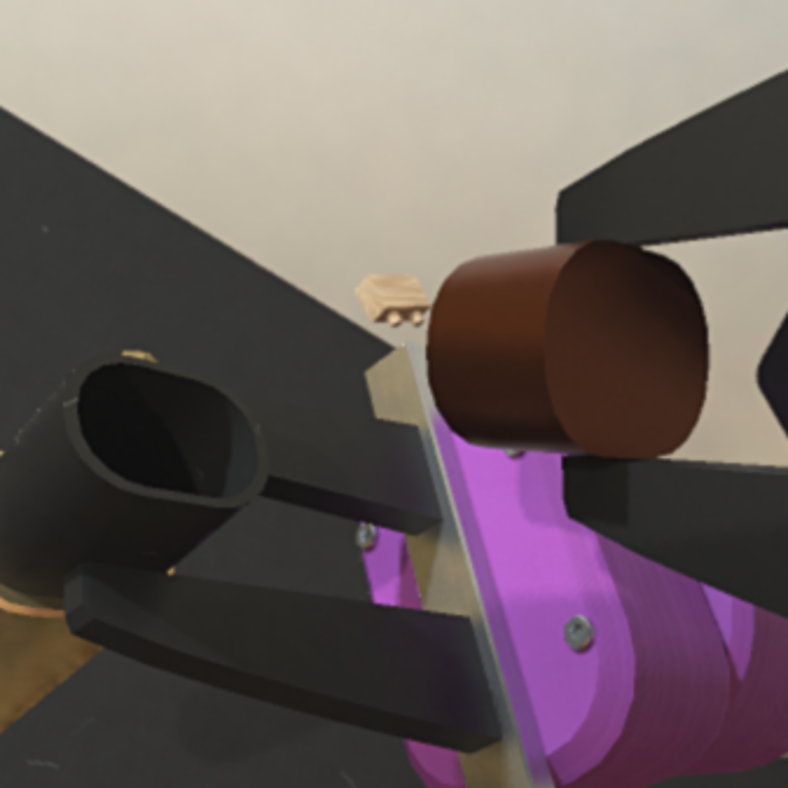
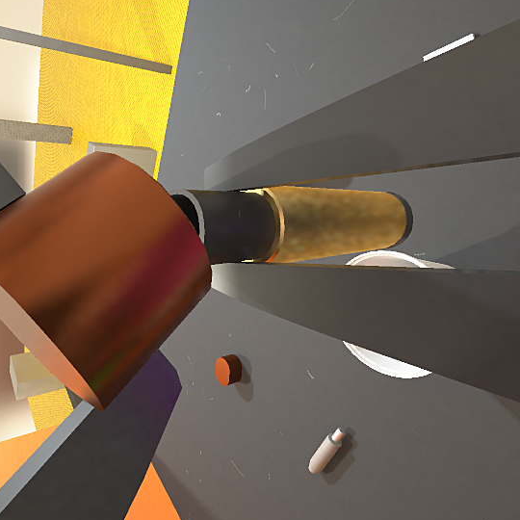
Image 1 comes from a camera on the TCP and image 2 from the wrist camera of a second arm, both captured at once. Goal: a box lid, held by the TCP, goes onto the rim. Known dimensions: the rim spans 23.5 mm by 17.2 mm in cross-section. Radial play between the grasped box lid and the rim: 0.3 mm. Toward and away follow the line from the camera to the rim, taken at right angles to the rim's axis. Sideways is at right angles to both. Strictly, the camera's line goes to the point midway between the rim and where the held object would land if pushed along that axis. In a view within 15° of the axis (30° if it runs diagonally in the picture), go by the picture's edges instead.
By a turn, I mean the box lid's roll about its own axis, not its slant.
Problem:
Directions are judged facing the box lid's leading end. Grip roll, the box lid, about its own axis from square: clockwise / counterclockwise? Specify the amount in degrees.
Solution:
6.2° counterclockwise
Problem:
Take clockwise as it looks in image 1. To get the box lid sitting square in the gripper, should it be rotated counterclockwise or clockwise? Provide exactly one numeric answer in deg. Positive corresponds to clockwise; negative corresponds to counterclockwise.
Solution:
-6.2
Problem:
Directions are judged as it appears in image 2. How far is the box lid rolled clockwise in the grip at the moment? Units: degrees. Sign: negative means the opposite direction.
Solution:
6.2
